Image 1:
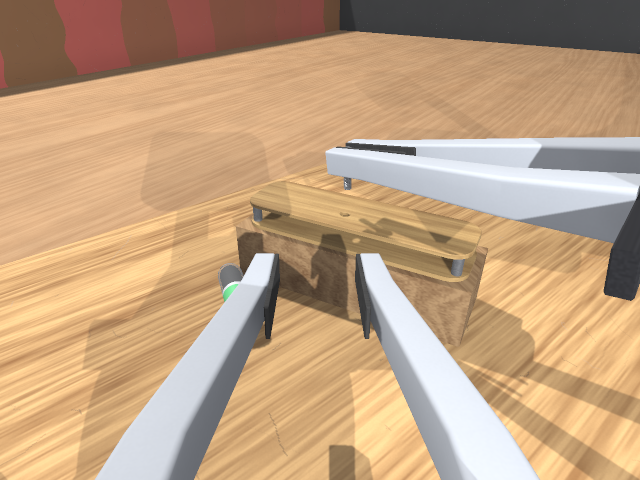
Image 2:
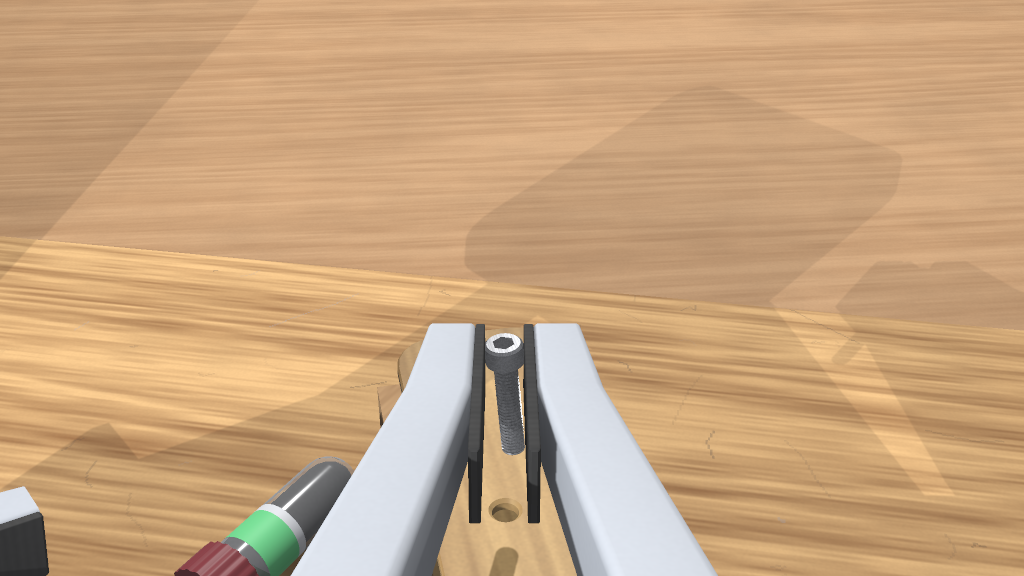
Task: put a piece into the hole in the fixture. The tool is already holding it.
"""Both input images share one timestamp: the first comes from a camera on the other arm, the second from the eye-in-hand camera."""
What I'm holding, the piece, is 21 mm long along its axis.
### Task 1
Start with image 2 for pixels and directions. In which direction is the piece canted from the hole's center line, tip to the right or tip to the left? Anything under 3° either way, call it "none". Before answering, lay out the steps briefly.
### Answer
Tip at [513, 448]
20 mm back along its center line: [504, 350]
If it were straight, that would be at [514, 350]
The difference has a component of 10.0 px to the left
At about 6.36 px/mm, that's 10.0 / 6.36 = 1.6 mm
Its tail end leans asin(1.6 / 20) = 5° that way, so its tip points to the right
So: Right

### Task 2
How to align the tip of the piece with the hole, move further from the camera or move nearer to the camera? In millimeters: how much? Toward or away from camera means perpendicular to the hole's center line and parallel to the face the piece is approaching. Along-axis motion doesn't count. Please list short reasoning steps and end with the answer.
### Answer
Image 2: tip at [513, 448], hole at [505, 509]
Image 1: tip at [347, 188], hole at [345, 213]
Let g be the gap along the axis, d the offset away from image 2's camera, and s the offset to the right in image 2
s ≈ 1.3 mm
In image 2 it looks 10.1 mm out along the axis: 0.72 g + 0.69 d = 10.1
In image 1 it looks 0.7 mm across the axis (right is positive): -0.81 d + 0.59 s = 0.7
Solving: g = 13.9 mm, d = 0.1 mm
So: 0.1 mm nearer
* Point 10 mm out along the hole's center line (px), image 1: [345, 196]
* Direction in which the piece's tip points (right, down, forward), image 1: [0.05, 0.82, 0.57]
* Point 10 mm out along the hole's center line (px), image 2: [505, 466]
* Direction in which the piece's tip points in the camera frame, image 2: [0.08, 0.85, 0.52]
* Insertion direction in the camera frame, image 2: [0.00, 0.85, 0.53]
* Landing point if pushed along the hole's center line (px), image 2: [513, 509]
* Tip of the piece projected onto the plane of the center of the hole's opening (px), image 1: [346, 213]

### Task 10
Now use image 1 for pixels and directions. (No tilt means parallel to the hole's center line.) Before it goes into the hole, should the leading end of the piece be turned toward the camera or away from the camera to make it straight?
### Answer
toward

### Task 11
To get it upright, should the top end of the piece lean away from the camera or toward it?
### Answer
away
